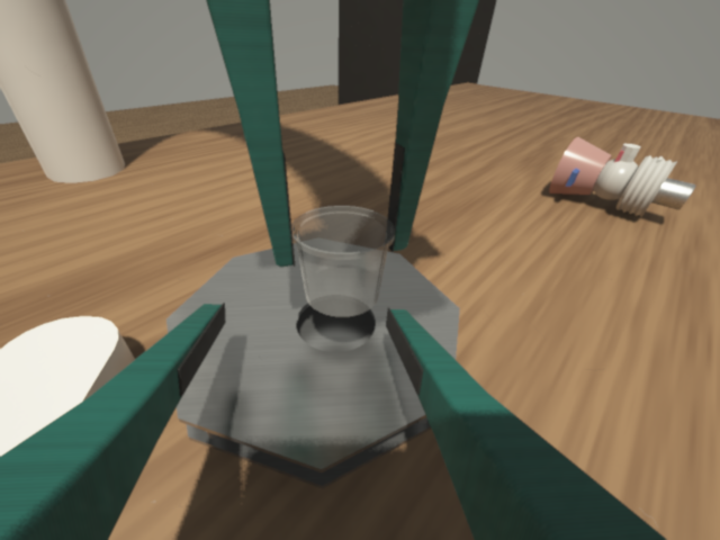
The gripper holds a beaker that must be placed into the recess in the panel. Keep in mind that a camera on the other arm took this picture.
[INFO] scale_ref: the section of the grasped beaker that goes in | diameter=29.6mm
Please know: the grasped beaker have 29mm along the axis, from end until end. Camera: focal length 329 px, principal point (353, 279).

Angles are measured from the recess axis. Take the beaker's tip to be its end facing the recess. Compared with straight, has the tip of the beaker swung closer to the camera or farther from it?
closer
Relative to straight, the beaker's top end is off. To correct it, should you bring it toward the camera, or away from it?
toward
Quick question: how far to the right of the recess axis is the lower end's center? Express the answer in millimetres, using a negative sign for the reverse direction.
2.4
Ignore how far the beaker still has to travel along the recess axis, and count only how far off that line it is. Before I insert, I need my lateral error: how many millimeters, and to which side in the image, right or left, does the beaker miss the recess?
2.4 mm, right
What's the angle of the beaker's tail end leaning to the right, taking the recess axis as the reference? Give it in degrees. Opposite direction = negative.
-1
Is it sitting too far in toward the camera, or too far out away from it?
Too far out away from it
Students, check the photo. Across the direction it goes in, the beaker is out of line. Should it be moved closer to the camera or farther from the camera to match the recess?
Closer
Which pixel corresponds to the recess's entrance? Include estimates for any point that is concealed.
(336, 320)
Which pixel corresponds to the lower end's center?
(342, 292)
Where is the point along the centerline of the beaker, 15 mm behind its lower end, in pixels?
(342, 260)
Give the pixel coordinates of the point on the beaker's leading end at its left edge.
(305, 291)
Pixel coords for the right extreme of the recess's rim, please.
(375, 321)
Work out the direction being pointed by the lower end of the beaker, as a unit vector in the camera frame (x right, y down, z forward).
[-0.03, 0.81, 0.59]
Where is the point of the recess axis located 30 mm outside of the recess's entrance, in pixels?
(336, 262)
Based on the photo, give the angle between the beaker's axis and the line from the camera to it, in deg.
52
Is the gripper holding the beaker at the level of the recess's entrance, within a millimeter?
no
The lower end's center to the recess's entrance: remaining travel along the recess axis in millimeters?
12.8 mm
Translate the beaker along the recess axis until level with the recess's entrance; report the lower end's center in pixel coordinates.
(341, 314)
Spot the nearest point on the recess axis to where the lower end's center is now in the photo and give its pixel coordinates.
(336, 297)
